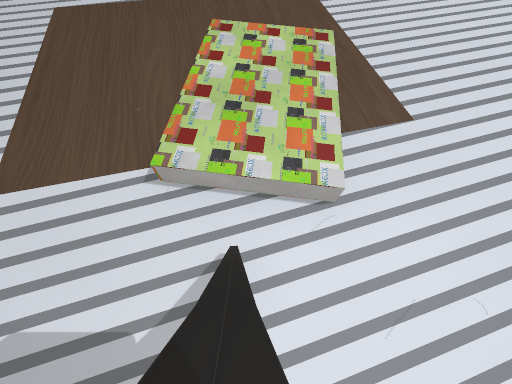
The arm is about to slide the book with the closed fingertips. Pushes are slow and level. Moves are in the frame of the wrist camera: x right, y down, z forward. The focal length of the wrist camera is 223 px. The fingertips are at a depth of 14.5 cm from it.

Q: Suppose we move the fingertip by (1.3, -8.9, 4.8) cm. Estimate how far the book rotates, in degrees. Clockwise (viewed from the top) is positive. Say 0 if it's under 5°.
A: 0
